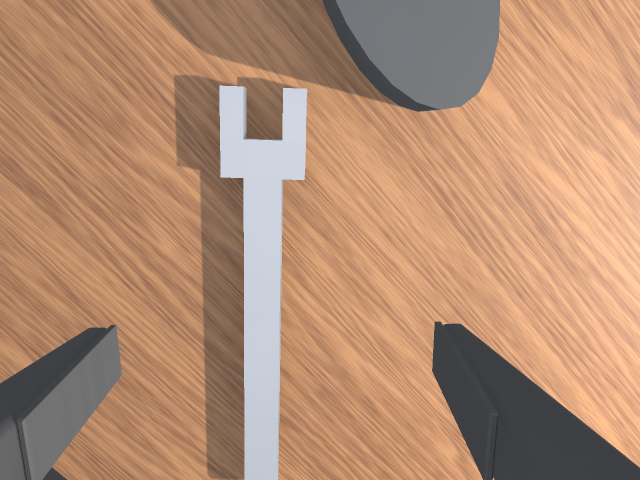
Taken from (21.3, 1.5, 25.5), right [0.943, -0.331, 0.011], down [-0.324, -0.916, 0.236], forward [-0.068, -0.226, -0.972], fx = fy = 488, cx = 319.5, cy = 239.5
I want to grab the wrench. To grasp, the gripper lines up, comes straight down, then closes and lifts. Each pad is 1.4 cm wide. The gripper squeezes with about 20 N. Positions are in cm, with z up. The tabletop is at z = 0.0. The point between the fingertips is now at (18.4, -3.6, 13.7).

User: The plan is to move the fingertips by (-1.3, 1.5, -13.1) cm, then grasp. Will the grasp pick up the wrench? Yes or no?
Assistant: Yes

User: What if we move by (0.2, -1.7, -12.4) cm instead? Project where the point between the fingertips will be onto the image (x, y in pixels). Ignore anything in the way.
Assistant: (310, 267)

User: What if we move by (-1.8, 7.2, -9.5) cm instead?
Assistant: (194, 110)

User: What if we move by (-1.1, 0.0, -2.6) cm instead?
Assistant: (250, 322)
